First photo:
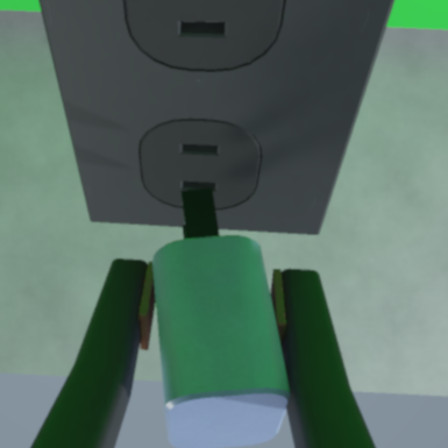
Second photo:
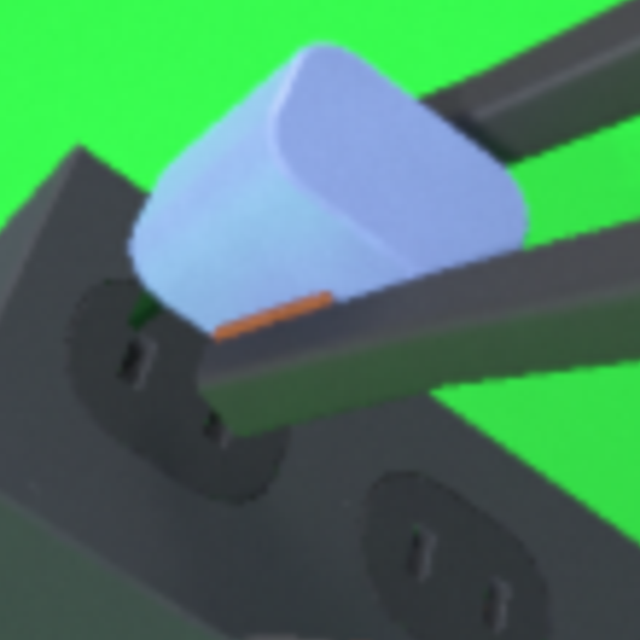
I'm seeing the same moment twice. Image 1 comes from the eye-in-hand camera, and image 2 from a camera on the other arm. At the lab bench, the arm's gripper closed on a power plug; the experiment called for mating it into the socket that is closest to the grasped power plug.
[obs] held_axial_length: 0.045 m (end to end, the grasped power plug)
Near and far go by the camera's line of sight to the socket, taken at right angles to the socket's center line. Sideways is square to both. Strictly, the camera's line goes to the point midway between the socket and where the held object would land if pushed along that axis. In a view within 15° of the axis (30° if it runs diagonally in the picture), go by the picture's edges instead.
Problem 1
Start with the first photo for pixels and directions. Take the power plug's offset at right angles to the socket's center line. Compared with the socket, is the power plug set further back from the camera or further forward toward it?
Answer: Further back
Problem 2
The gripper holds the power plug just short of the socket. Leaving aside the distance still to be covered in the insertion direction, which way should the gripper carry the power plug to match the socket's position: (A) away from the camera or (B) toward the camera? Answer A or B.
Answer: B
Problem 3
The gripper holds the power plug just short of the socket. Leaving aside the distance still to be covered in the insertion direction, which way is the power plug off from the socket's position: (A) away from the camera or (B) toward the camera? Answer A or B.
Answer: A
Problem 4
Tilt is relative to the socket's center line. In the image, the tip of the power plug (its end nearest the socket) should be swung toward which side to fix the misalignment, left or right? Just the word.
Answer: right
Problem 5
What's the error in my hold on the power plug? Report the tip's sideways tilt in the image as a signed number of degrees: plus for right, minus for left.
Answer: -10°
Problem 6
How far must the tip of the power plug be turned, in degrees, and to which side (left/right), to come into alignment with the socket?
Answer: 10 degrees, right
